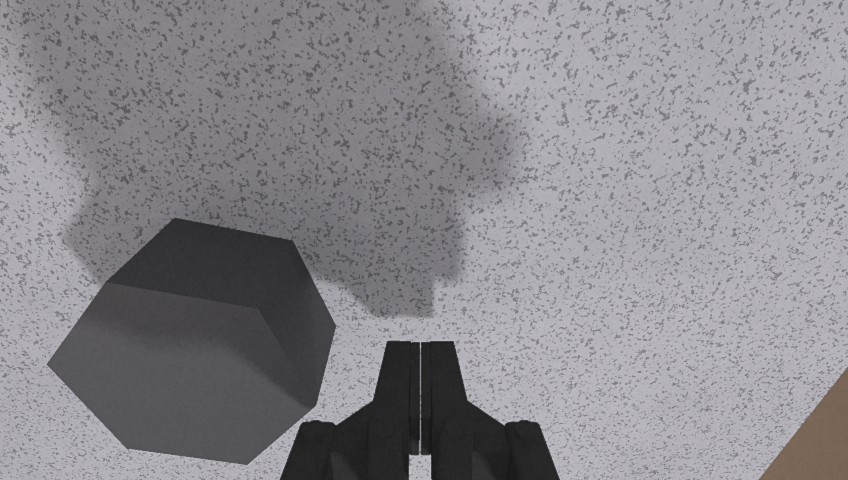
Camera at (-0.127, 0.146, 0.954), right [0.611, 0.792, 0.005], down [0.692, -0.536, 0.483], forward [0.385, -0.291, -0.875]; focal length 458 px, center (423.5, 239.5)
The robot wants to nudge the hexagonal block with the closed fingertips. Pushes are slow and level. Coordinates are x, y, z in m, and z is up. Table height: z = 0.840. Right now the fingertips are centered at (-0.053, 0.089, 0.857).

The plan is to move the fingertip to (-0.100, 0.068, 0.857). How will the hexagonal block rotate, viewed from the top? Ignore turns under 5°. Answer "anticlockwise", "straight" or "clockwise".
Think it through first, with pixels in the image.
The push goes from (420, 359) to (247, 289).
In the image, it goes mostly left.
The center of mass is at (211, 342).
The push's line passes above the center of mass.
Pushing left, above the center of mass, turns it counterclockwise.
Answer: anticlockwise
